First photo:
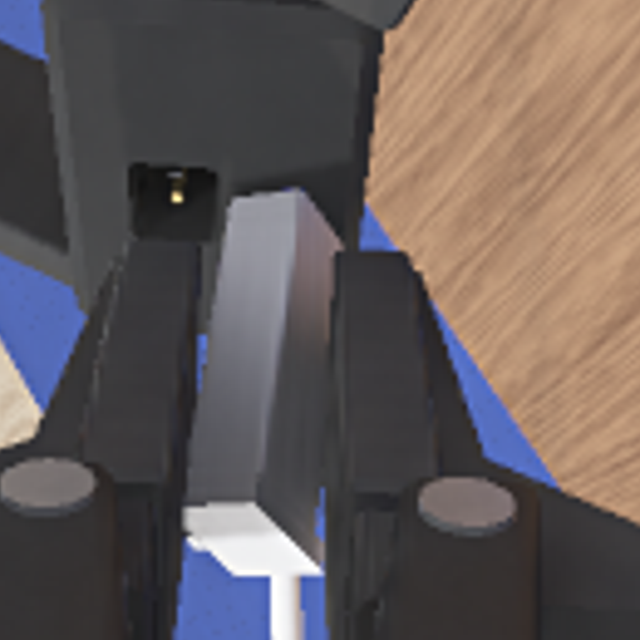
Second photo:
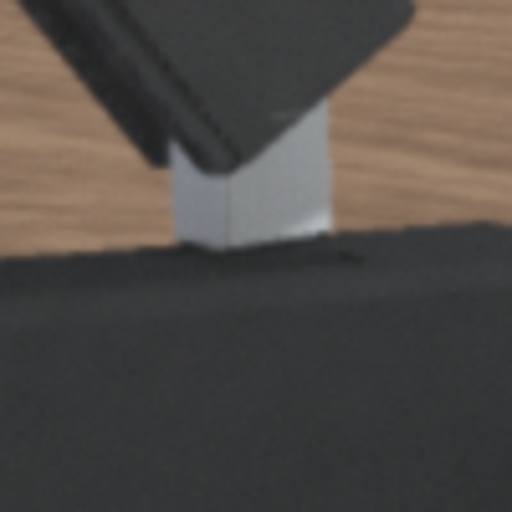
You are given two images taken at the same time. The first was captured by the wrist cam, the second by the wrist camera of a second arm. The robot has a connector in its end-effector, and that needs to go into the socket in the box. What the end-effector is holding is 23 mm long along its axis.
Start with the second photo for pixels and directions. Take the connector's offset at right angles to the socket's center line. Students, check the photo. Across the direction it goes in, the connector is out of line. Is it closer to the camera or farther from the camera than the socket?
Farther
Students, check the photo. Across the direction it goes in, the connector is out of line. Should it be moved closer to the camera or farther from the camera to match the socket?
Closer
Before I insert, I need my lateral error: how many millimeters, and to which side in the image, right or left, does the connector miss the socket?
1.6 mm, left
